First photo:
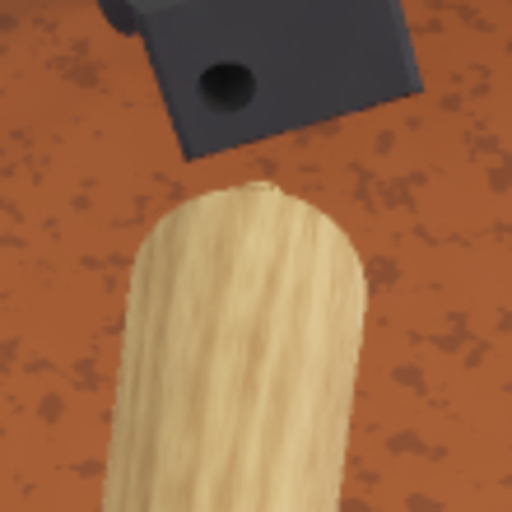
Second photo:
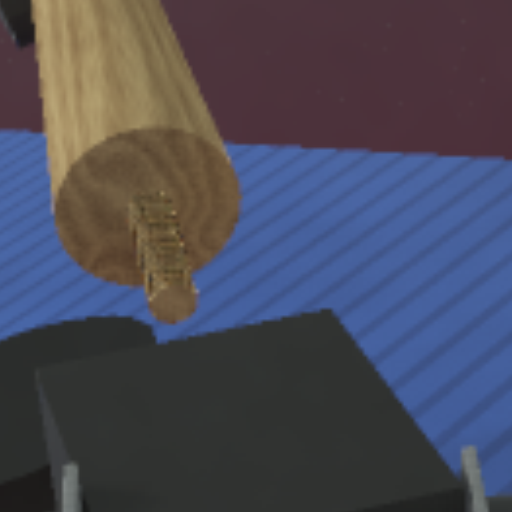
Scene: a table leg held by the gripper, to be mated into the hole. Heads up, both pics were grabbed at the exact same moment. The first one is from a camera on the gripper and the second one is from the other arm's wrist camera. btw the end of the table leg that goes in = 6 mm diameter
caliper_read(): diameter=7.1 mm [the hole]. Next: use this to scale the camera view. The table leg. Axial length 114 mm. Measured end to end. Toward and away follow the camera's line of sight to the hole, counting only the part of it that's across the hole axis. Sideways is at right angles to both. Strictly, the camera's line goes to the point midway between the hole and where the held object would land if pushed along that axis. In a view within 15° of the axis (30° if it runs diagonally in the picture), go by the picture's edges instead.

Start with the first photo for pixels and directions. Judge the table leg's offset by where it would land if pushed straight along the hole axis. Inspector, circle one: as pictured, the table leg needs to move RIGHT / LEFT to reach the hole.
Left
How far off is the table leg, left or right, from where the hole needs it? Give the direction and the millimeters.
1.7 mm right
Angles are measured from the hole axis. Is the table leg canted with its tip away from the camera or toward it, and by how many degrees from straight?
Tip away from the camera, 9°
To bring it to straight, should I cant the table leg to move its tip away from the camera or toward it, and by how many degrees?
Tip toward the camera, 9°
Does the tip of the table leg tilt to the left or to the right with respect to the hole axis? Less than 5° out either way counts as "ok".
Right
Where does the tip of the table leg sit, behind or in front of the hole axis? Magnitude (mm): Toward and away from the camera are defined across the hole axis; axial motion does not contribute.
2.5 mm in front
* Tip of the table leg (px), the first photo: [258, 204]
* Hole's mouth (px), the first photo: [226, 88]
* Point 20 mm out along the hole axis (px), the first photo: [239, 182]
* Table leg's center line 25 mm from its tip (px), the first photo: [244, 318]
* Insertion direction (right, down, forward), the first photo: [-0.01, -0.67, 0.74]
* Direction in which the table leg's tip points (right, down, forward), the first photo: [0.14, -0.56, 0.82]
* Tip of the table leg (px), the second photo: [173, 304]
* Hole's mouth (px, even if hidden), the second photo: [262, 436]
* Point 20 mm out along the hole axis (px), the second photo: [212, 350]
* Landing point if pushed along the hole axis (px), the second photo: [240, 422]
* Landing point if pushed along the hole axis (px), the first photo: [238, 67]
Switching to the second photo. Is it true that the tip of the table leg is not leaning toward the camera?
Yes
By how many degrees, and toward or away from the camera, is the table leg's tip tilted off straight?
7 degrees, away from the camera.
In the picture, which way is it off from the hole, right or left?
left
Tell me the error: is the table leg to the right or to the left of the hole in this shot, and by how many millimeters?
To the left, 1.1 millimeters
